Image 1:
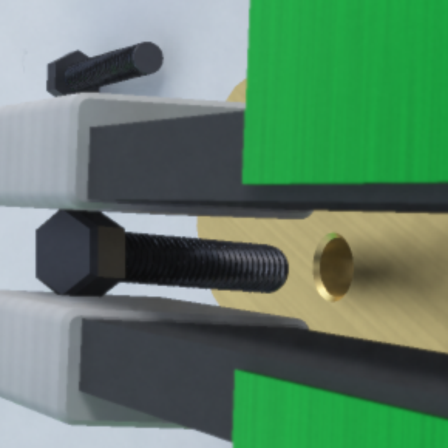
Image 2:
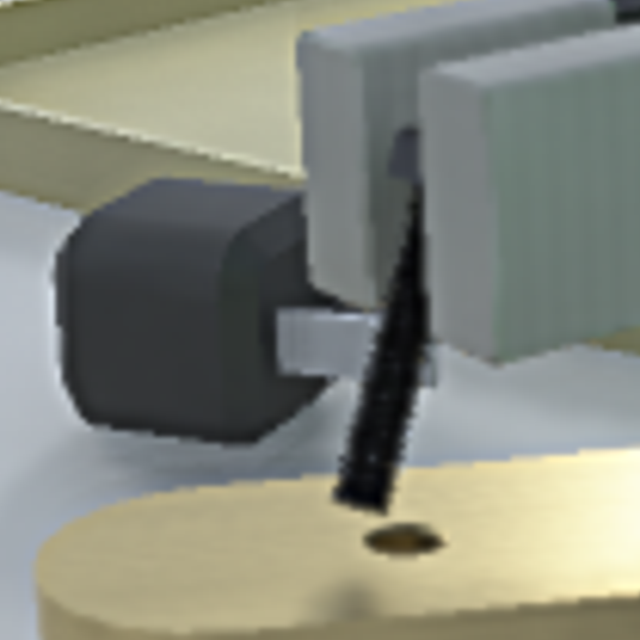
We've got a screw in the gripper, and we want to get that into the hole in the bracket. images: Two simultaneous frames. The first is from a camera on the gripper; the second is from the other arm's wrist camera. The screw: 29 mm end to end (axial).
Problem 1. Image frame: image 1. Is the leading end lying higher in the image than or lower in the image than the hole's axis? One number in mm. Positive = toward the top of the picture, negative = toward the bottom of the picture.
0

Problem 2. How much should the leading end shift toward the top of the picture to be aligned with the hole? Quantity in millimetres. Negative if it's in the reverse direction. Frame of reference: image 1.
0

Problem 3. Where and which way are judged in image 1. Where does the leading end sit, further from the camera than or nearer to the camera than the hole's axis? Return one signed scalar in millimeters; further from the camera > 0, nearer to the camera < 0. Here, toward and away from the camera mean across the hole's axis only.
+5

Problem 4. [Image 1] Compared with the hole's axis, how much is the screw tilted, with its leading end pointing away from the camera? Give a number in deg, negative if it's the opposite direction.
+21

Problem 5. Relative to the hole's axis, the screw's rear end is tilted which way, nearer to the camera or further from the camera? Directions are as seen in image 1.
Nearer
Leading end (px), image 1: (269, 269)
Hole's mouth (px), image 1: (332, 267)
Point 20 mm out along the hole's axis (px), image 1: (142, 258)
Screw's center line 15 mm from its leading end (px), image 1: (166, 260)
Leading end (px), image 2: (359, 507)
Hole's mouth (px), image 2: (406, 539)
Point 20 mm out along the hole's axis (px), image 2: (397, 292)
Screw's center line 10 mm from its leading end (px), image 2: (392, 380)
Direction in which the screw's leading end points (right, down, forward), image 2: [-0.25, 0.97, 0.04]
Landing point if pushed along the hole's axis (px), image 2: (361, 556)
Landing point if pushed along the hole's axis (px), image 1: (306, 270)

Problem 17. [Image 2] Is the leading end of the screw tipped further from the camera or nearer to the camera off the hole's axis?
Nearer

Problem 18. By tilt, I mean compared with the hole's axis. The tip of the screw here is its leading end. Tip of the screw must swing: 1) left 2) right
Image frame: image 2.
2

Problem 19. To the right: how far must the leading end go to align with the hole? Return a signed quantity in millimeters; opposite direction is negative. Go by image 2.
+4
